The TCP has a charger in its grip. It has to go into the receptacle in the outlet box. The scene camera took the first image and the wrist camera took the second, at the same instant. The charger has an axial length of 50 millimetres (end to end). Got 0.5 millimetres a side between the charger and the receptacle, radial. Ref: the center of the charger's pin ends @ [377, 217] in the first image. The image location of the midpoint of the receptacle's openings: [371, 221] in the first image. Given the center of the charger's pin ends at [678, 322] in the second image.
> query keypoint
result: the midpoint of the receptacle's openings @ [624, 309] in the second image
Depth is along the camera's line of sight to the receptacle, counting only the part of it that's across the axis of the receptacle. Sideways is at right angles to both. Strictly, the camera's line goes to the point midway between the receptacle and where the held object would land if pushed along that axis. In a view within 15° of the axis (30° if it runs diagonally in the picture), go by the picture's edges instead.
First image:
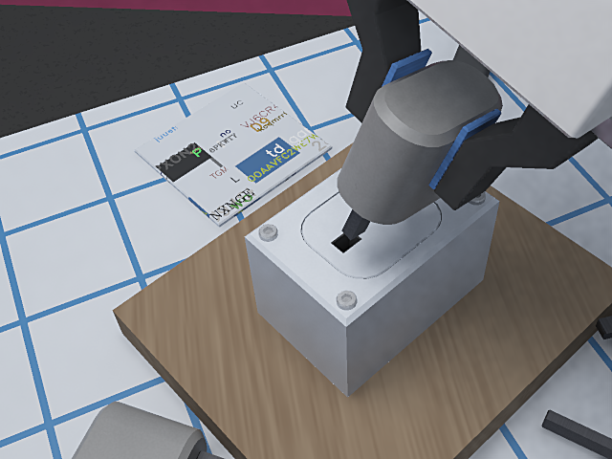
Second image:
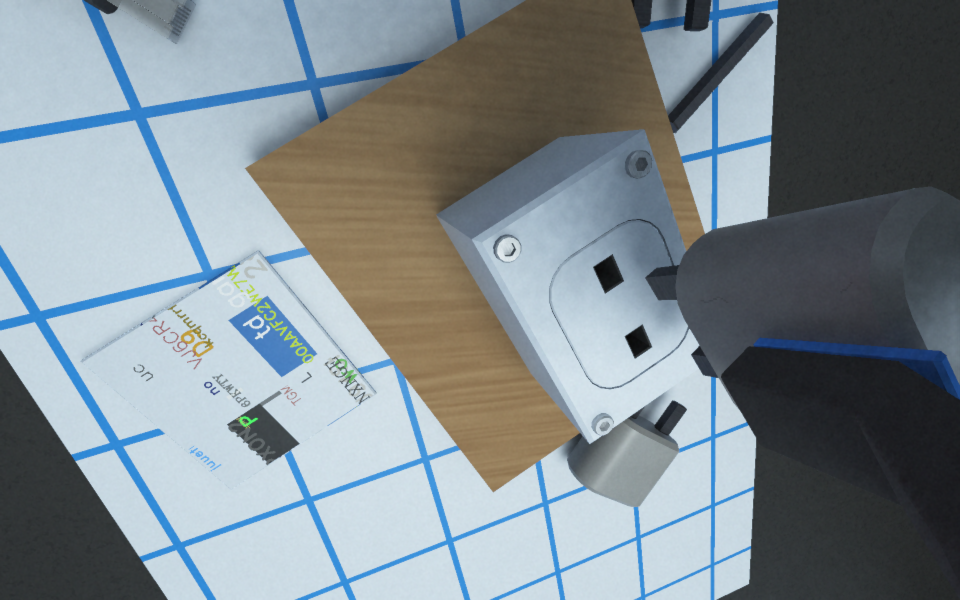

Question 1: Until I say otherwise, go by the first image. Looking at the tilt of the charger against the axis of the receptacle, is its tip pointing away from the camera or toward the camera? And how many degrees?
Toward, 2°
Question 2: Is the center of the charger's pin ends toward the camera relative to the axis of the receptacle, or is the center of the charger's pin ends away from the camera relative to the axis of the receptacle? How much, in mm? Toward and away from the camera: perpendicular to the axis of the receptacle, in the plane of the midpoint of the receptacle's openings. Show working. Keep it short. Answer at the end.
The first image: tip at [377, 217], receptacle at [371, 221]
The second image: tip at [678, 322], receptacle at [624, 309]
Let g be the gap along the axis, d the offset away from the first image's camera, and s the offset to the right in the first image
s ≈ 1.8 mm
In the first image it looks 1.4 mm out along the axis: 0.64 g + 0.77 d = 1.4
In the second image it looks 11.9 mm out along the axis: 0.63 g - 0.75 d - 0.18 s = 11.9
Solving: g = 10.8 mm, d = -7.2 mm
Answer: Toward, 7.2 mm
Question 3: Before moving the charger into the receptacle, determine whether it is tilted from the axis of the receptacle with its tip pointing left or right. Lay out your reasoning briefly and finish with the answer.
Tip at [377, 217]
30 mm back along its center line: [414, 149]
If it were straight, that would be at [379, 146]
The difference has a component of 35.1 px right
At about 3.7 px/mm, that's 35.1 / 3.7 = 9.5 mm
Its tail end leans asin(9.5 / 30) = 18° that way, so its tip points left
Answer: Left
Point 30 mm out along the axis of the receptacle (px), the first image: [372, 155]
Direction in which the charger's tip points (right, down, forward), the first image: [-0.27, 0.61, 0.75]
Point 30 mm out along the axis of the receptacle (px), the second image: [715, 360]
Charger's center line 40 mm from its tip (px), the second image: [884, 332]
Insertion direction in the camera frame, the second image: [-0.27, -0.30, 0.91]
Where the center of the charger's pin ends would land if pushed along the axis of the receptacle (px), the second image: [649, 307]
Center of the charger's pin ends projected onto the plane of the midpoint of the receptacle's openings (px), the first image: [376, 239]
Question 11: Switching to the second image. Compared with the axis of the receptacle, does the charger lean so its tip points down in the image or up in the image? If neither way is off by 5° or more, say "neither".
Down
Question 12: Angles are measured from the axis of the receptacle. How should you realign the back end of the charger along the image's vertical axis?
Tilt it down
